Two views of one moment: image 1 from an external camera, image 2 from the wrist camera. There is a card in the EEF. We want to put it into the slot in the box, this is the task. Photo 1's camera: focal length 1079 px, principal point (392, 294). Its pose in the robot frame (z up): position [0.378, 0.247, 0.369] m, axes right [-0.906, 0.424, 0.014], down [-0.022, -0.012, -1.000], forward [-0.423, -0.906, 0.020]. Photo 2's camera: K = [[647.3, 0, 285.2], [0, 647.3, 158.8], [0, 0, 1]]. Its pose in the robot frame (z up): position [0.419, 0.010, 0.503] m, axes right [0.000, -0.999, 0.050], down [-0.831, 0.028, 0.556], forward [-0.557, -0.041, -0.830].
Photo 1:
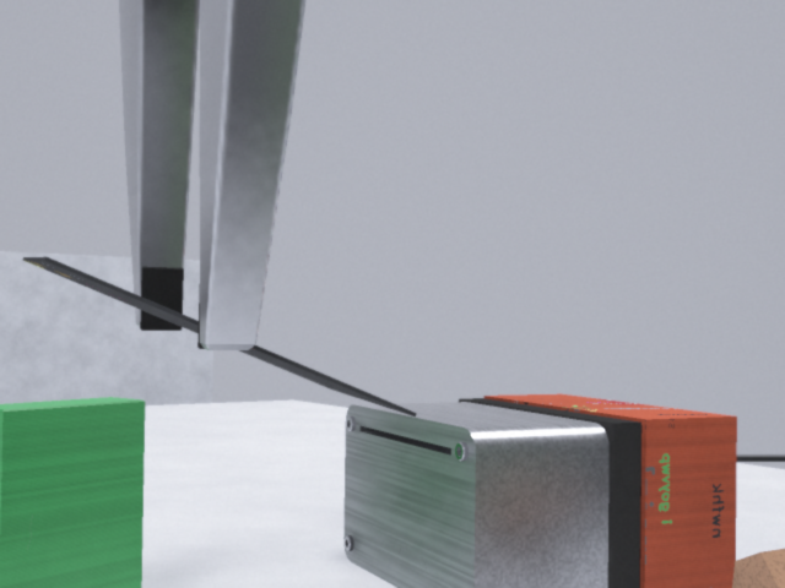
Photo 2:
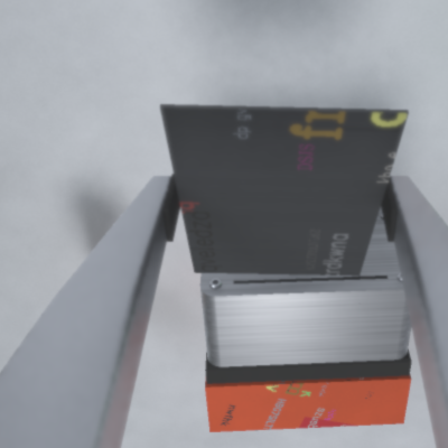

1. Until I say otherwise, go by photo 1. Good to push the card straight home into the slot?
Not yet. Swing the card's rear end 22° down in the image, pivoting on its tip. Twist it 3° counterclockwise, as seen from its rear end. Move the card 10.0 mm down in the image and 13.5 mm farther from the camera. Then slide it straight in.
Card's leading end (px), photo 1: (370, 400)
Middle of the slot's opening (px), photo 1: (401, 439)
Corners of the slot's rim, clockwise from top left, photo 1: (361, 425), (450, 447), (449, 455), (361, 431)
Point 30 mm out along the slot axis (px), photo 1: (293, 443)
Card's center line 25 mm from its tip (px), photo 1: (281, 362)
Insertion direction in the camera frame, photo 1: [0.91, 0.02, 0.42]
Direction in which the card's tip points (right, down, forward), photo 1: [0.84, 0.39, 0.37]
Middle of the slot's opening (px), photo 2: (311, 279)
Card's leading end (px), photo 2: (277, 273)
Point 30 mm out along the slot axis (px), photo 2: (313, 213)
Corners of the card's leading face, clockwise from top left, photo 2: (198, 270), (355, 273), (355, 276), (198, 273)
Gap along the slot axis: 14.5 mm
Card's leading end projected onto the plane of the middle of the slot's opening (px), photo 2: (277, 304)
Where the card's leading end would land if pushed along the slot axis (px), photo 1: (423, 399)
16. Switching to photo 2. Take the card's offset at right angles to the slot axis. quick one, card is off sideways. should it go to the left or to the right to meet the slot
to the right
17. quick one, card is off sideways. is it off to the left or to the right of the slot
to the left
